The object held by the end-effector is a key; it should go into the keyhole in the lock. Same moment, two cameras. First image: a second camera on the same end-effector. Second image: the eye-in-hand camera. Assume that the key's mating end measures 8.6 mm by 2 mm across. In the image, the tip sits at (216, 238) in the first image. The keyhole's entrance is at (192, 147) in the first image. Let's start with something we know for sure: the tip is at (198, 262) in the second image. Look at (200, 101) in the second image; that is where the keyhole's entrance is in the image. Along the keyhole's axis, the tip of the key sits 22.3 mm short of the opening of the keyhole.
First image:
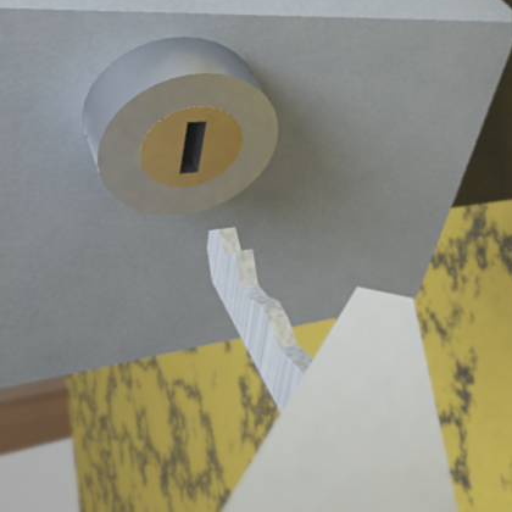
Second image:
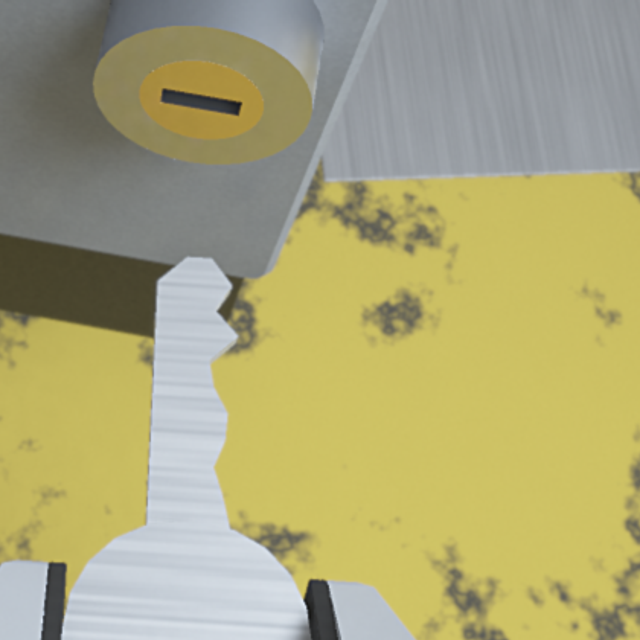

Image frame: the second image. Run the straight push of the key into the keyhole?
No. Tilt the key's tail end 8° left, pivoting on its tip. Shift the key 3.0 mm left and 3.8 mm to the far side. Then push it straight in.
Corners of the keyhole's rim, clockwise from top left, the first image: (187, 121), (206, 120), (198, 172), (179, 173)
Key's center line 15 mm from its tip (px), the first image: (258, 313)
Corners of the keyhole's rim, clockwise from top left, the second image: (162, 87), (242, 101), (238, 115), (160, 102)
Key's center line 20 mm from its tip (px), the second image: (192, 440)
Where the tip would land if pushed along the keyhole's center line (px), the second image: (230, 85)
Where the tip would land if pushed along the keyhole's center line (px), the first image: (167, 133)
